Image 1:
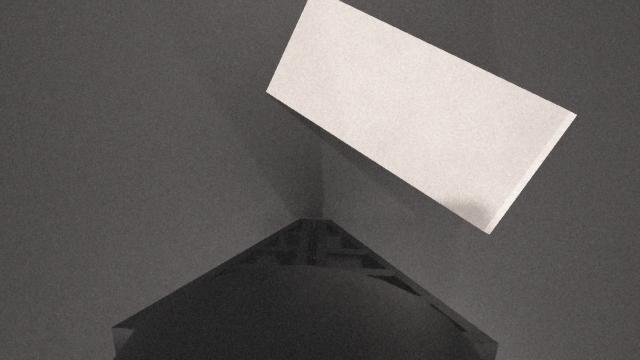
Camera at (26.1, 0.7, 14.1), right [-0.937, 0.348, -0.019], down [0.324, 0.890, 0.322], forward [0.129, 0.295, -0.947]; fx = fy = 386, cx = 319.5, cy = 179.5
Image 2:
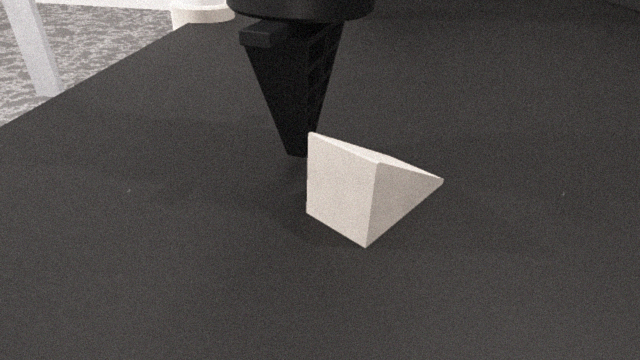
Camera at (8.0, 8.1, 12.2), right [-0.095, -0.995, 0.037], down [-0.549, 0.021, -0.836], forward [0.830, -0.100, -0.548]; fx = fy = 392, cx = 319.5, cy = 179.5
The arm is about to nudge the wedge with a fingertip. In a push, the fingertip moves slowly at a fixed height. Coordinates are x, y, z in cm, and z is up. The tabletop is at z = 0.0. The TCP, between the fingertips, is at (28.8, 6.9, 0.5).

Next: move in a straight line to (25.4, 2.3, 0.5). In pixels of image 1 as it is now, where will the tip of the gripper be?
(361, 86)

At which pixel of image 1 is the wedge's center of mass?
(419, 113)

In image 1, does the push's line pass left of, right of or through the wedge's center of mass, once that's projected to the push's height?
Left of it

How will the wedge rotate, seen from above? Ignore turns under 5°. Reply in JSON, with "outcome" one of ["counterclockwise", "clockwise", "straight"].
{"outcome": "clockwise"}

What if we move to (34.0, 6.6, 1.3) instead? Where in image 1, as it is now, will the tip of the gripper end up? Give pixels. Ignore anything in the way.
(186, 274)

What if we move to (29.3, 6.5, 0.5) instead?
(300, 225)
